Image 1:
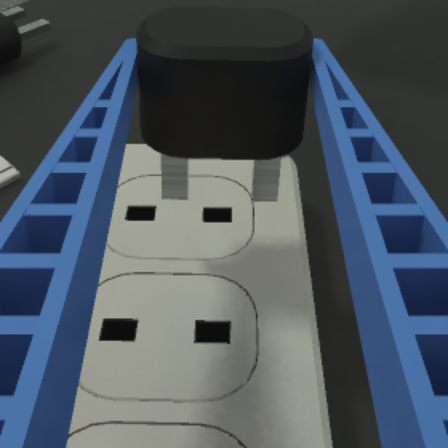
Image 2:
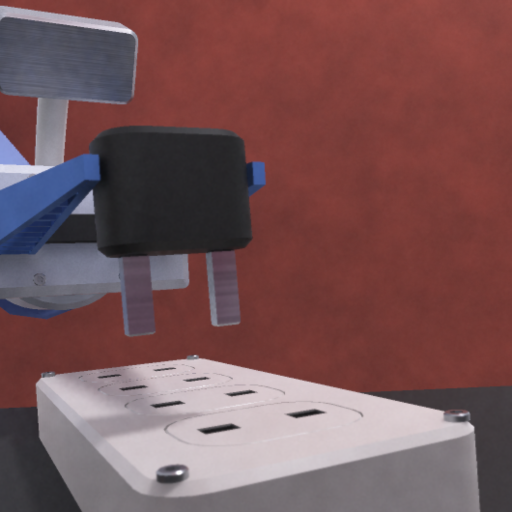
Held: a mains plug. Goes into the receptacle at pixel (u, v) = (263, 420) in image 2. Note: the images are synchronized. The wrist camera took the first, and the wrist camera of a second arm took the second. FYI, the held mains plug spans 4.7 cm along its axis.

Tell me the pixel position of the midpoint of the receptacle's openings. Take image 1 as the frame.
(179, 213)
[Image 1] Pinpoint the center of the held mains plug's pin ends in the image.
(219, 196)
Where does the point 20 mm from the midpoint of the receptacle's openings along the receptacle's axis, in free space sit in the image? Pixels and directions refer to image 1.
(177, 158)
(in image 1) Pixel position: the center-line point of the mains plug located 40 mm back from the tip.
(224, 55)
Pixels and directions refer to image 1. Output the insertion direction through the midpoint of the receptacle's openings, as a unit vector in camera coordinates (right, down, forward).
[-0.01, 0.87, 0.49]
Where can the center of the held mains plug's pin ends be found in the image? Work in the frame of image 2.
(184, 329)
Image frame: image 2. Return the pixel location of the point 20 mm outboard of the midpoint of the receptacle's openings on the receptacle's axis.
(257, 333)
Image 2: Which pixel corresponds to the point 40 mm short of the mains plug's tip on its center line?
(170, 166)
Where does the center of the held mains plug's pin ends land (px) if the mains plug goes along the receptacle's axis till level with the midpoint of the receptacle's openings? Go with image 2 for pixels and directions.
(190, 417)
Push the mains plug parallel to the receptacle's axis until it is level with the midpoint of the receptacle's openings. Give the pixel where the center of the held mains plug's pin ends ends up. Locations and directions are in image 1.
(219, 258)
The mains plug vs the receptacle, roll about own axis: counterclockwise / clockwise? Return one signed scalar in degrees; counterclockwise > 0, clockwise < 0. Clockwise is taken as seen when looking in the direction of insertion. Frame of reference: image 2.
1
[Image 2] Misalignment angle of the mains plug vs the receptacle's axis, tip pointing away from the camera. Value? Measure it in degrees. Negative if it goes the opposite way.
0
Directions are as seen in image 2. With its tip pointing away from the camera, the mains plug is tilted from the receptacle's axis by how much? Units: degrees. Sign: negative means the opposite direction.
0
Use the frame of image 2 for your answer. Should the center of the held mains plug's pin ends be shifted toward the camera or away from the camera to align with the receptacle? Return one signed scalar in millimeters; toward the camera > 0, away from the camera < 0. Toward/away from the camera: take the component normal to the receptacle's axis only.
11
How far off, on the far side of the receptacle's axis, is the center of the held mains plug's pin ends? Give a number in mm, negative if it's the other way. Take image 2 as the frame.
11
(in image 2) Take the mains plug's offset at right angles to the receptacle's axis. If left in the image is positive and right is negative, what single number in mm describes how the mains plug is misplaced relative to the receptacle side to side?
+17 mm
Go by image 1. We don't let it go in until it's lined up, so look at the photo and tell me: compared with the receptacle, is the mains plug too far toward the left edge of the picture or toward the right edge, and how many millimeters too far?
Toward the right edge, 11 mm
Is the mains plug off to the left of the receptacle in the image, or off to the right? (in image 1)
It's off to the right.
